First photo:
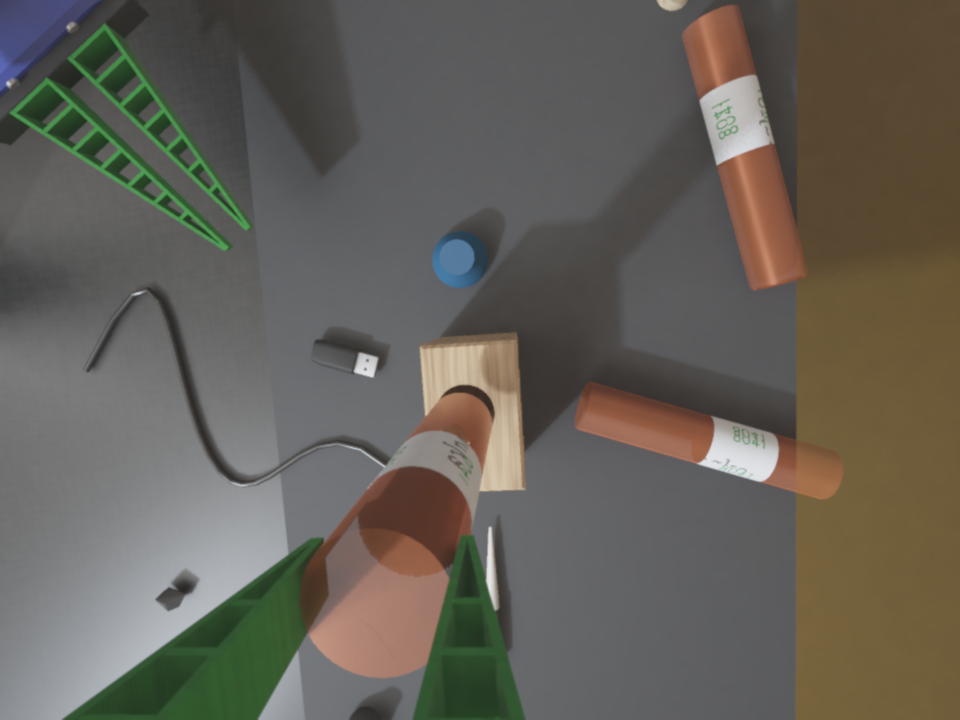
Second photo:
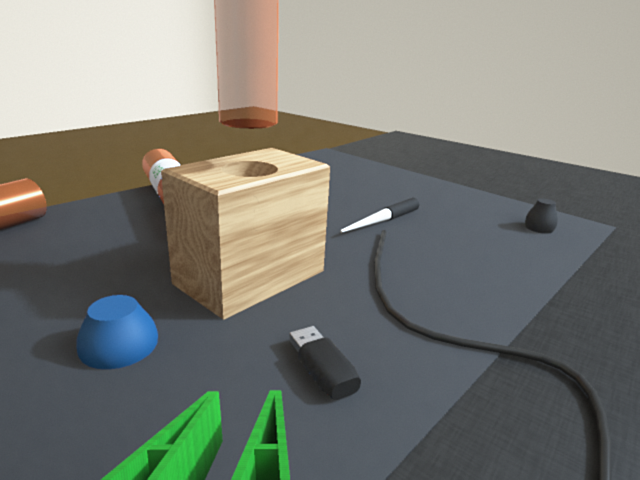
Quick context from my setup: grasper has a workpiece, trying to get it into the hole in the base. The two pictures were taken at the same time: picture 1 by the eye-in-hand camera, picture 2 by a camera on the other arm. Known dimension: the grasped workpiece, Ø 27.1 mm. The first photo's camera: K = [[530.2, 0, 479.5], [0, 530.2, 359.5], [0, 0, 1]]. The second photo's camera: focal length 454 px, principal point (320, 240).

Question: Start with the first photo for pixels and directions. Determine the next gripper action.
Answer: It's lined up and straight, so guide it straight in.
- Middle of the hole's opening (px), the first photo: (465, 413)
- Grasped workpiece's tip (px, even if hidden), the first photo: (460, 423)
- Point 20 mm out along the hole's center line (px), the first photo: (460, 423)
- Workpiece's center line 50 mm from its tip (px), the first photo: (444, 457)
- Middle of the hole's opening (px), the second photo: (249, 168)
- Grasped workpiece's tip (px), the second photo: (248, 123)
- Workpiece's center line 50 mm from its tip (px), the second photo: (246, 3)
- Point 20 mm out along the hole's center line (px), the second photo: (249, 127)
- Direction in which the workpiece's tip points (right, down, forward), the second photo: [-0.05, 0.91, 0.42]
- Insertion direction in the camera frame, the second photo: [-0.05, 0.90, 0.42]
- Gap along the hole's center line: 21.8 mm
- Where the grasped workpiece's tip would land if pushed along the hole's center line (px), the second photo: (249, 168)
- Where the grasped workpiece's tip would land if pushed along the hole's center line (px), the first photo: (465, 413)
